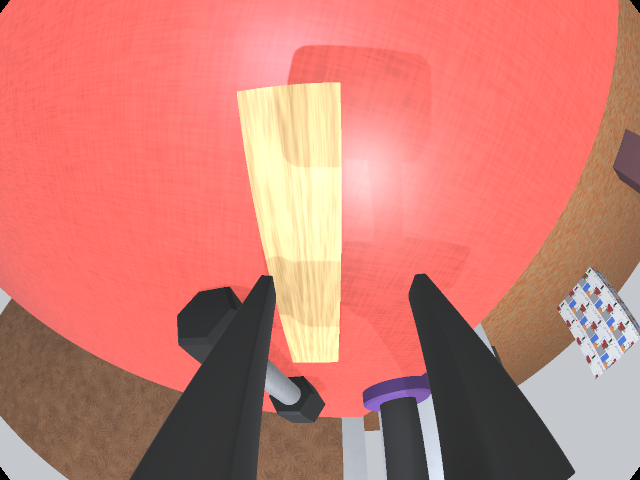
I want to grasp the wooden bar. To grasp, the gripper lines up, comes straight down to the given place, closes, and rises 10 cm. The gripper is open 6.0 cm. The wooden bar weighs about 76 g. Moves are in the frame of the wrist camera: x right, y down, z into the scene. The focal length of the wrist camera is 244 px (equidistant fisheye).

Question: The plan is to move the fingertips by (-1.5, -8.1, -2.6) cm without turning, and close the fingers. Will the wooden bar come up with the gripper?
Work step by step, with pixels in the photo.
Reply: Open fingertips: (231, 81) and (388, 78)
Their height above the table: 0.8 cm
Way in: clear.
The fingers overlap it by 1.2 cm from their tips.
Width at the pads: 3.4 cm
Once gripped, the pads press on it head-on.
Weight: about 76 g
Center of mass: (306, 270), 8.9 cm horizontally from the middle of where it's gripped
The pads can hold that.
Answer: Yes.
